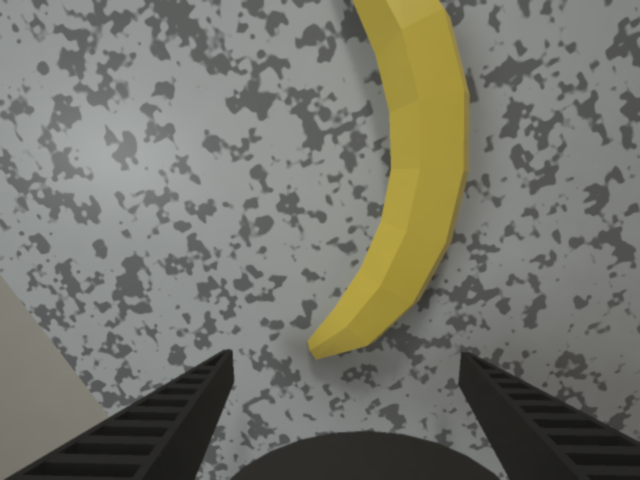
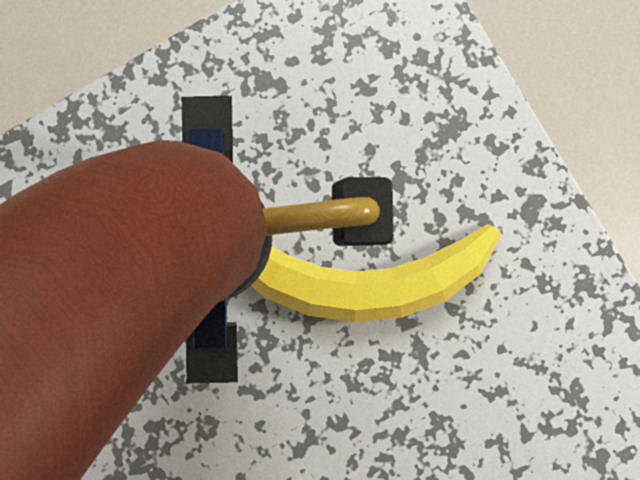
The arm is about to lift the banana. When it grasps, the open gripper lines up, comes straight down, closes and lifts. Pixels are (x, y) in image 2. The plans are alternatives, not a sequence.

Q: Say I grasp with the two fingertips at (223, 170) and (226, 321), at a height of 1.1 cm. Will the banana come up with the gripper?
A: No.

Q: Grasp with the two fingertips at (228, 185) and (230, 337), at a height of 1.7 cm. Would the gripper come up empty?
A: Yes.

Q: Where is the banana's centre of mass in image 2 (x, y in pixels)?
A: (355, 279)

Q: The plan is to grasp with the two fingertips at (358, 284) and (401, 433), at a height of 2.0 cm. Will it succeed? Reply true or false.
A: false

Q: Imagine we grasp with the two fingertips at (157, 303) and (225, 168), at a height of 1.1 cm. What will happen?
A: The fingers miss it, and close on air.

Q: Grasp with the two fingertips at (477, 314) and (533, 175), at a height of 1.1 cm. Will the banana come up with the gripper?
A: No.
